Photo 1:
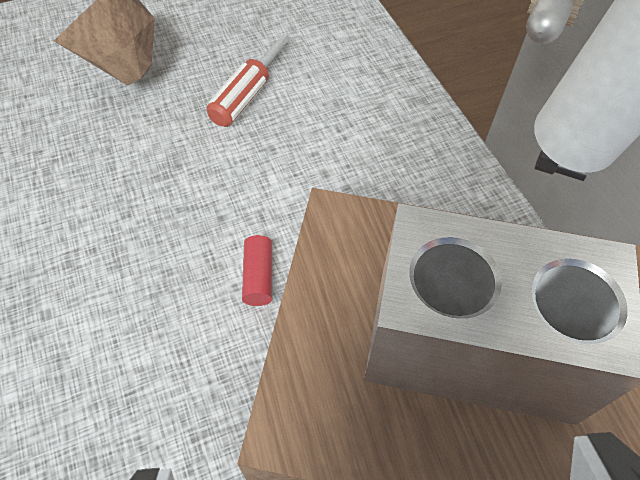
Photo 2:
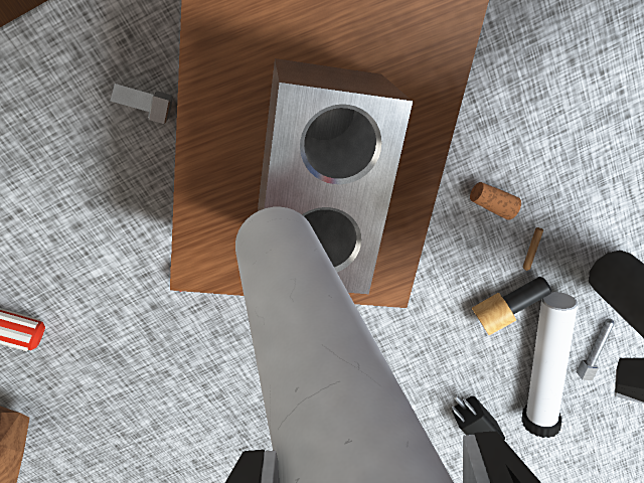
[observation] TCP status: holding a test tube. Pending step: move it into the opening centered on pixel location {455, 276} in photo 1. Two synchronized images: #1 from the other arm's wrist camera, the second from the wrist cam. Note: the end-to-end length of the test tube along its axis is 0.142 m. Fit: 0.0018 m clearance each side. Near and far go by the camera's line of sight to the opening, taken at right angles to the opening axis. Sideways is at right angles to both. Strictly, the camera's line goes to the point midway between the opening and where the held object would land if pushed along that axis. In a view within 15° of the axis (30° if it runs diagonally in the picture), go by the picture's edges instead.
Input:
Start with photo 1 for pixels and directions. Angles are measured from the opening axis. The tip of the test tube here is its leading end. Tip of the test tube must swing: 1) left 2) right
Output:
2
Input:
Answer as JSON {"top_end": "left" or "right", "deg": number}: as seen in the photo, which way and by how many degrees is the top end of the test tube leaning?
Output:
{"top_end": "right", "deg": 6}
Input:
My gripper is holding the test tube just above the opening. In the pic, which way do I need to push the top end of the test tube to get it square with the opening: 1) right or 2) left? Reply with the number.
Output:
2
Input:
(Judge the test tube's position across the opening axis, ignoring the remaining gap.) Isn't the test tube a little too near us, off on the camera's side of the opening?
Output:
No
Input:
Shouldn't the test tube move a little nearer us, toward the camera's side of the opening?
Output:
Yes
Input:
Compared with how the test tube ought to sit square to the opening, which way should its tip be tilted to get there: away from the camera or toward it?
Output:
Toward it
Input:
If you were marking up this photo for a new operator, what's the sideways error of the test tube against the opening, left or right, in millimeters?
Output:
Right, 14.4 mm
